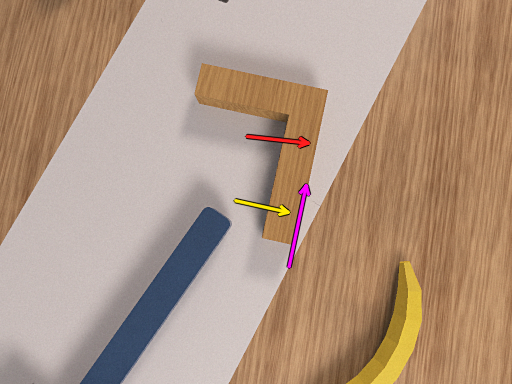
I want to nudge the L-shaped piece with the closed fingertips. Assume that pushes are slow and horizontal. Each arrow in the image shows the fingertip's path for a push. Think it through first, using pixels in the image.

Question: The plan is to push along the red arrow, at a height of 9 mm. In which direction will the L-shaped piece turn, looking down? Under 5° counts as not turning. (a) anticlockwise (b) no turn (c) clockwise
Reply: Center of mass: [275, 137]
Path: [247, 136] to [307, 143]
Looking along the push, its line passes 1 mm right of the center of mass.
That leaves almost no lever to turn it.
Answer: b
